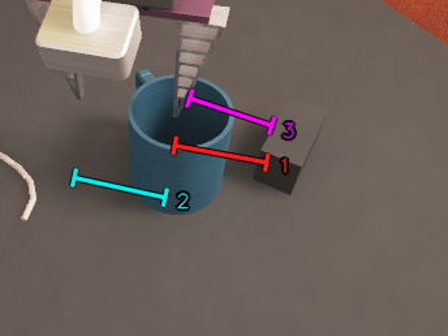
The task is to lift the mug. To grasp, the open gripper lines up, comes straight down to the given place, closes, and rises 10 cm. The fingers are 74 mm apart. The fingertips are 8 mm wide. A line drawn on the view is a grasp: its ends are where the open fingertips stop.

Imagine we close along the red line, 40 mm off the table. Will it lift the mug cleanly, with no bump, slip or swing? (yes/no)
yes
